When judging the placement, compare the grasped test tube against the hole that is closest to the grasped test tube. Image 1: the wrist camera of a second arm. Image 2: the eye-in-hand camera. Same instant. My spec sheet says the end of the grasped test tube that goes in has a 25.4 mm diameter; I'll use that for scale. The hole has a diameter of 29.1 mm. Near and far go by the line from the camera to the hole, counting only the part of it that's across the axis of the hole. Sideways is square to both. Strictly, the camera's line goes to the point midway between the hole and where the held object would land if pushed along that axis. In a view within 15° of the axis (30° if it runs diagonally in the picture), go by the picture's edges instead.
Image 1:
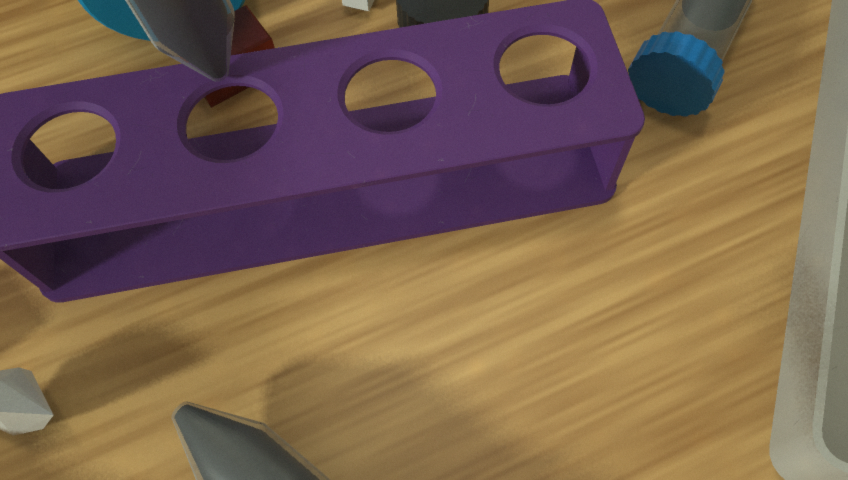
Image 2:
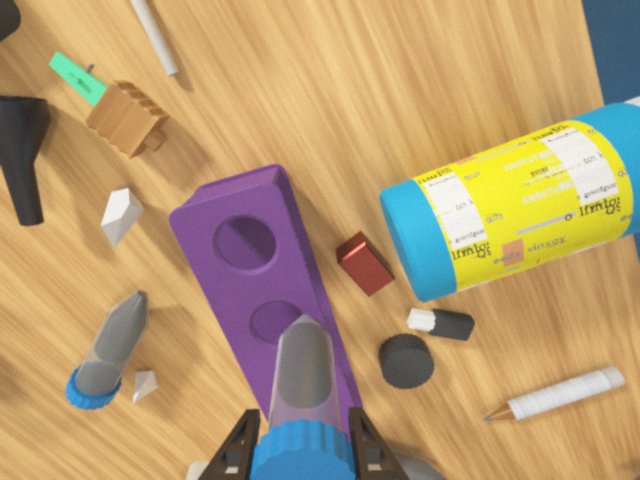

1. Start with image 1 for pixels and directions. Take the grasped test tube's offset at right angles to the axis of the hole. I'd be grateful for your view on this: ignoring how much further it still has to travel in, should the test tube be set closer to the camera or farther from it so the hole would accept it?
closer

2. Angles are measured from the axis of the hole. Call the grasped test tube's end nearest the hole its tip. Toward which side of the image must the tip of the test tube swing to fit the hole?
Left

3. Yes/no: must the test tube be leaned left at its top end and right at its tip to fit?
no

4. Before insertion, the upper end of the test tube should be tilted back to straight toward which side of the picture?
Right

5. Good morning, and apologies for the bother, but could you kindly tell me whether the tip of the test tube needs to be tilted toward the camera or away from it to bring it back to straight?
Away
